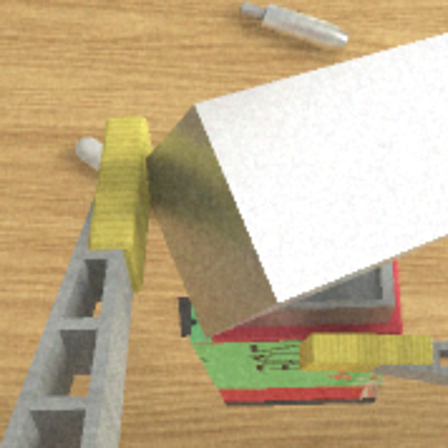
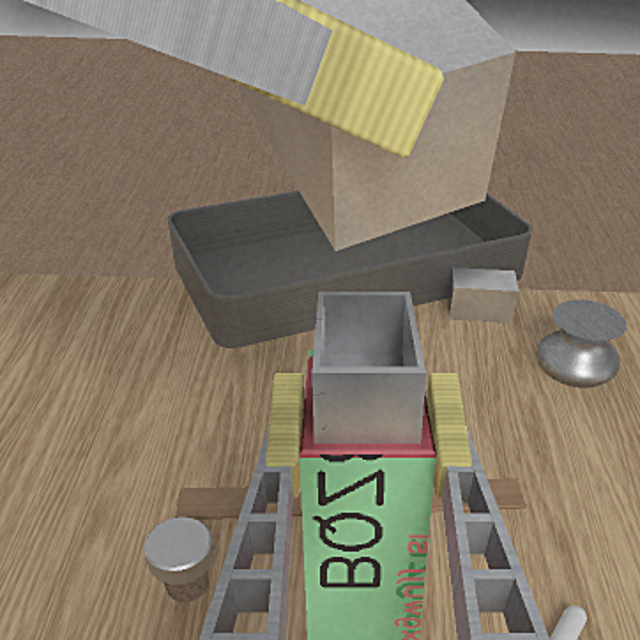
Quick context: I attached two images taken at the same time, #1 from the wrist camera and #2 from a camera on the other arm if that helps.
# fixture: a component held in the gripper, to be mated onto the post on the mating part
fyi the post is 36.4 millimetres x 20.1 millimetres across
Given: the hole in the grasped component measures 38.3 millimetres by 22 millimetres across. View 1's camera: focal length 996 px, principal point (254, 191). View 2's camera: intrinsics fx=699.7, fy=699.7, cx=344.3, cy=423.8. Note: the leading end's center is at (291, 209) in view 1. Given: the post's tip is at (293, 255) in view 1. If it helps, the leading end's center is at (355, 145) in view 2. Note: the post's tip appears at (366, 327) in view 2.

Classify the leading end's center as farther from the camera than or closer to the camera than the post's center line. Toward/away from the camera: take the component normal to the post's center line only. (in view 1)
closer
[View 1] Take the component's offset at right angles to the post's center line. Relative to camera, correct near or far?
Far
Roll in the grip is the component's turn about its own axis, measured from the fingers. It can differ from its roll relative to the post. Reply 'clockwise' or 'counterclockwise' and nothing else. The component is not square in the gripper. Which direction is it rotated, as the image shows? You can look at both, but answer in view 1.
counterclockwise
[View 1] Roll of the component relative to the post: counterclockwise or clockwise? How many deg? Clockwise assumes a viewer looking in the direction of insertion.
24° counterclockwise
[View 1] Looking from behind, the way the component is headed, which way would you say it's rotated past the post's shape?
Counterclockwise.
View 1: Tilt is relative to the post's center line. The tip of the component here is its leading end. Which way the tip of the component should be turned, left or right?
It should be turned to the right.
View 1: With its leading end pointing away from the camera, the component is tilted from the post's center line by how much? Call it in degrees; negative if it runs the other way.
1
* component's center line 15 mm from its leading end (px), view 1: (337, 178)
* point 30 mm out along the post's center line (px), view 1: (290, 203)
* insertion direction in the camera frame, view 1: [0.05, 0.33, 0.94]
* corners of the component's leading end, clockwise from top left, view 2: (240, 95), (371, 58), (484, 201), (335, 252)
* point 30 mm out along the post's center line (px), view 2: (369, 171)
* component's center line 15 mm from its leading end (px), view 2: (355, 61)
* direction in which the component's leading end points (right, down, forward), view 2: [0.01, 0.50, 0.86]
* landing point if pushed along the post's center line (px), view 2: (353, 328)
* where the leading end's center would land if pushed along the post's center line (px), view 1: (294, 268)
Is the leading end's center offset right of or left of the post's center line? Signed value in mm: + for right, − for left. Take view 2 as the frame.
-2.5
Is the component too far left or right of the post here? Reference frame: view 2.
left
